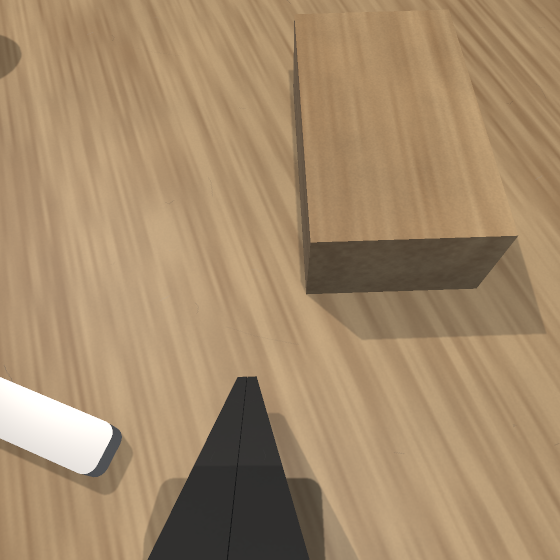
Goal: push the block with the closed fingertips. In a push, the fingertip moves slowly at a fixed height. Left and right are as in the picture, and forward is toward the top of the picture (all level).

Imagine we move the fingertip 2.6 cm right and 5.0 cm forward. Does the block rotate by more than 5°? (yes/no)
no
